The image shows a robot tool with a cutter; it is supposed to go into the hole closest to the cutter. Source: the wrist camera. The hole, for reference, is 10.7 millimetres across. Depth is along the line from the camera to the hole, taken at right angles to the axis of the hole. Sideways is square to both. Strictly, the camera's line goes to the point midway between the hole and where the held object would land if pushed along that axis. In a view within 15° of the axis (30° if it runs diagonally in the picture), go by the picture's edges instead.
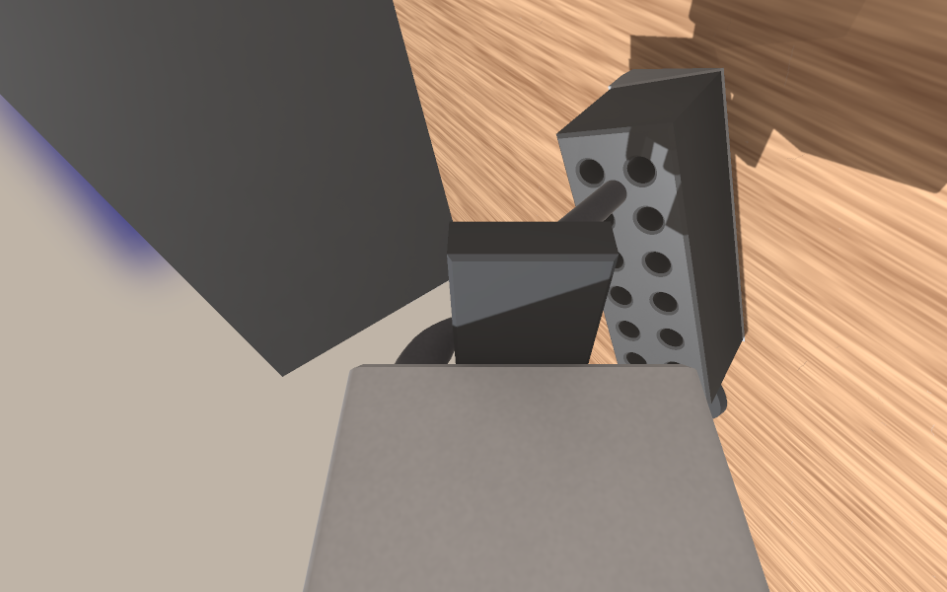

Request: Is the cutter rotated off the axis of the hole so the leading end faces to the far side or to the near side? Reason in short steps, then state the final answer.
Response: If it were straight, the cutter would be seen about 40° from end-on
It's seen about 31° from end-on
Its rear end leans 40 - 31 = 9° to the near side, so its leading end points to the far side
=> Far side
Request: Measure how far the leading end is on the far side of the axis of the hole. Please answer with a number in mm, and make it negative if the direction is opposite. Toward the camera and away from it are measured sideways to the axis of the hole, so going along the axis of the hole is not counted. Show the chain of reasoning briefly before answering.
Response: Leading end at (615, 192), hole at (639, 171)
Gap along the axis ≈ 17.3 mm
Pushed straight in, it lands at (636, 168)
Its miss has a component of 0.3 px to the near side
Scale that way ≈ 2.4 px/mm
Offset = 0.3 / 2.4 = 0.1 mm
=> -0.1
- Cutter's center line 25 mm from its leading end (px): (582, 220)
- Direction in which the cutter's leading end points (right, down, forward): [0.58, -0.49, 0.65]
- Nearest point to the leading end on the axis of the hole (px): (618, 195)
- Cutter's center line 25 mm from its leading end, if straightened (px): (579, 231)
